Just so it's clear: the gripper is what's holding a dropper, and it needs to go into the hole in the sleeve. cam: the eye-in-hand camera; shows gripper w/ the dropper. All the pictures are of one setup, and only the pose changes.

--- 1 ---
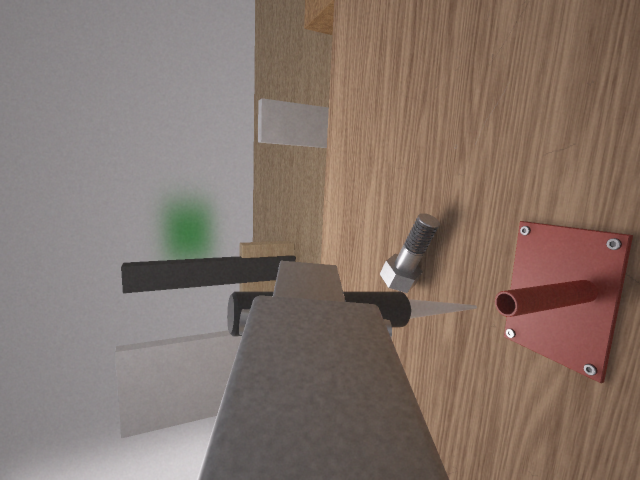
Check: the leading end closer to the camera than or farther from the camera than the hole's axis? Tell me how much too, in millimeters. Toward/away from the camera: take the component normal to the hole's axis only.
farther, 1.1 mm
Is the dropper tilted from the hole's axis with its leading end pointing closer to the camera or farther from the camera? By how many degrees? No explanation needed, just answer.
farther, 2°
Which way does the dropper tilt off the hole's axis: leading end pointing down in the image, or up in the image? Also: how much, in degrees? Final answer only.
down, 5°

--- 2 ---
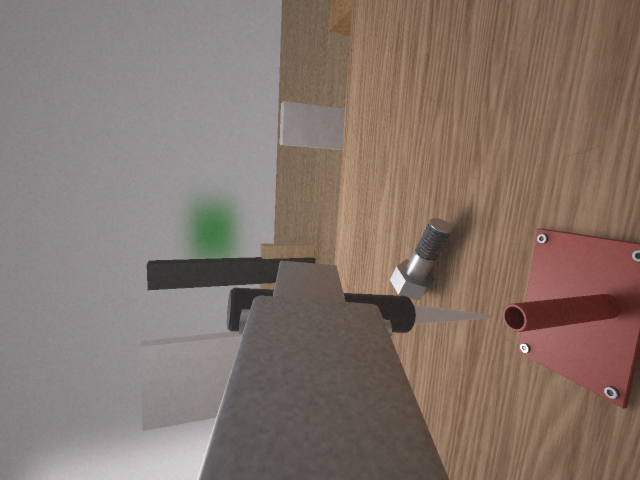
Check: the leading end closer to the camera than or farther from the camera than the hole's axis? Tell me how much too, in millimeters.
farther, 1.9 mm
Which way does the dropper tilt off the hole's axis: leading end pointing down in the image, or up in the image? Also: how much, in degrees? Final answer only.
down, 6°
